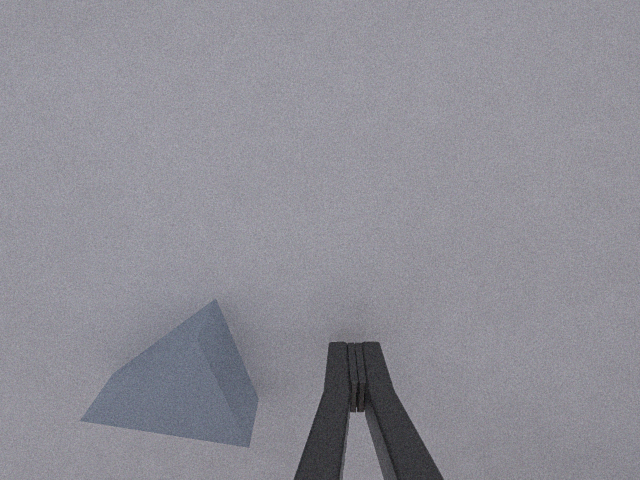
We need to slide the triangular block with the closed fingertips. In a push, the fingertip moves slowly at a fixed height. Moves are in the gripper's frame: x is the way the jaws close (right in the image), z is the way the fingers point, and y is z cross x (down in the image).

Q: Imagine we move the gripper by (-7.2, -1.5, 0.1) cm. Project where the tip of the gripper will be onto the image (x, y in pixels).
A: (159, 327)

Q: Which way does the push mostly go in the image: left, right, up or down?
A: left

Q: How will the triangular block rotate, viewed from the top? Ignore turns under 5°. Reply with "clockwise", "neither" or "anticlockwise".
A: anticlockwise

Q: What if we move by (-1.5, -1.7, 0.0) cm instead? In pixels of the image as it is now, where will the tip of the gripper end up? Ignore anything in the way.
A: (314, 325)

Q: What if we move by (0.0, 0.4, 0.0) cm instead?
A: (353, 364)
